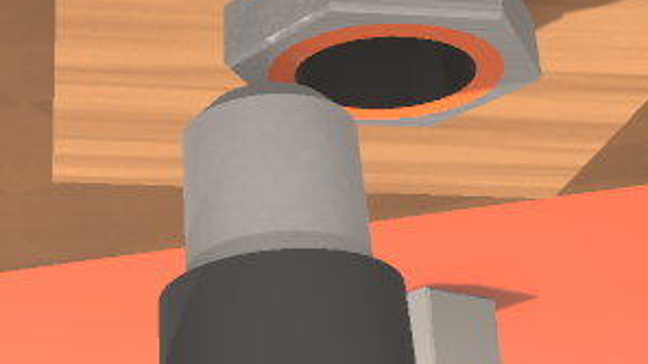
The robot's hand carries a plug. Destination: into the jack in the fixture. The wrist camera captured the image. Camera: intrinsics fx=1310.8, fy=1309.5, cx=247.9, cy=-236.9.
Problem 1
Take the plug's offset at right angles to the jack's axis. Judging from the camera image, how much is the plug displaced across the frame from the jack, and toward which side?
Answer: 9.1 mm toward the left
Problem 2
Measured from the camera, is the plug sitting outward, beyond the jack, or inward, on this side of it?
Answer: Outward
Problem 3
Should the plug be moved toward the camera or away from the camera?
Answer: toward the camera
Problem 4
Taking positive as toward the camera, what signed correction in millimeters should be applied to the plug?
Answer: +1.0 mm
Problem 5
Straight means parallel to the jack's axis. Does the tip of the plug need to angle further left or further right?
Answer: Further right
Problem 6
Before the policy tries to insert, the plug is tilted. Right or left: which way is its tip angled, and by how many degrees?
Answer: Left, 3 degrees
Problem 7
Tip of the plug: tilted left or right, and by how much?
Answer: Left by 3°
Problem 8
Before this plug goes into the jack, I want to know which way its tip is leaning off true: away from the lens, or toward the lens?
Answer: Away from the lens
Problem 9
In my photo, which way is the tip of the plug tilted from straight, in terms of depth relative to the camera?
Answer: Away from the camera
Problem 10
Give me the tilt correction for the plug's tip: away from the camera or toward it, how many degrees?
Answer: Toward the camera, 5°
